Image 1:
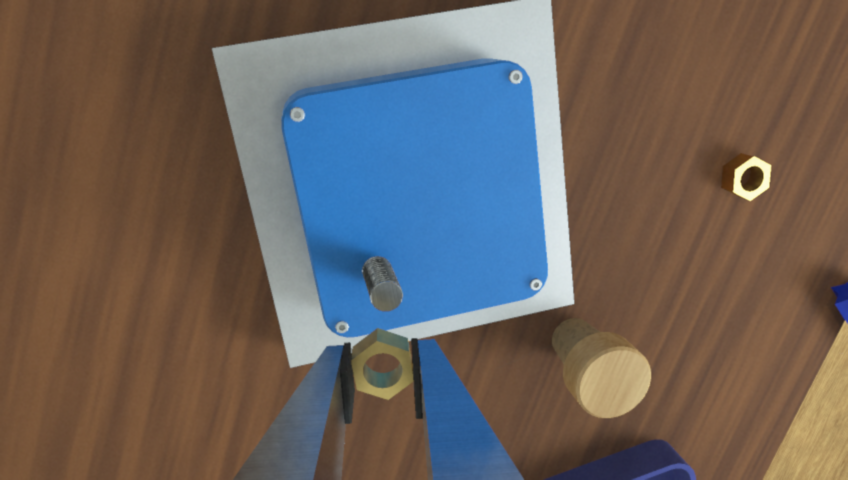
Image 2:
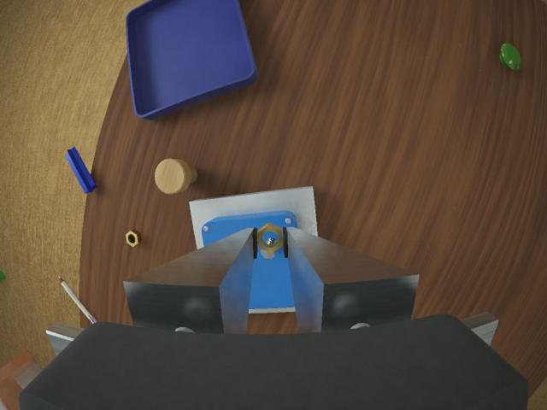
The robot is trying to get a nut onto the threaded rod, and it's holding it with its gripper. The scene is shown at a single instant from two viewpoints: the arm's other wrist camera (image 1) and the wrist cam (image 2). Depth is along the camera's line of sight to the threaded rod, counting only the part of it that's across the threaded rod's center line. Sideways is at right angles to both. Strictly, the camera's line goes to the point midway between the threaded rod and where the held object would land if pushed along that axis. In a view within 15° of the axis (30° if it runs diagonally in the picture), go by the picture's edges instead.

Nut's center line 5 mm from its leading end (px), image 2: (270, 238)
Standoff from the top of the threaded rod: 8.3 mm
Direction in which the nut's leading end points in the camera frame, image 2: [-0.02, -0.14, 0.99]
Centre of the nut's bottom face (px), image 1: (382, 356)
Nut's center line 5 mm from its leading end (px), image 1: (382, 364)
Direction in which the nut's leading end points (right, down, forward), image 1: [-0.05, -0.31, 0.95]
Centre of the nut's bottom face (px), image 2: (270, 236)
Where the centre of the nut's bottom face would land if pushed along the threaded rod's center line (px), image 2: (271, 233)
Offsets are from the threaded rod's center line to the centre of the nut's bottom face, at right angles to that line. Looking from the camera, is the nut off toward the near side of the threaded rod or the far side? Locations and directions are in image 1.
Far side
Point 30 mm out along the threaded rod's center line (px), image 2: (260, 268)
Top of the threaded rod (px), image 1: (386, 296)
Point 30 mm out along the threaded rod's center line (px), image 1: (403, 342)
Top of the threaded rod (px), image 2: (267, 253)
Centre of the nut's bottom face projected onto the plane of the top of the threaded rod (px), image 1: (379, 343)
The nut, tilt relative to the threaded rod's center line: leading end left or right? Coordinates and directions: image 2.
Left
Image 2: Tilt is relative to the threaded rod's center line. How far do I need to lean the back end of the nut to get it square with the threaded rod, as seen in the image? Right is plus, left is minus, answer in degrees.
-7.3°
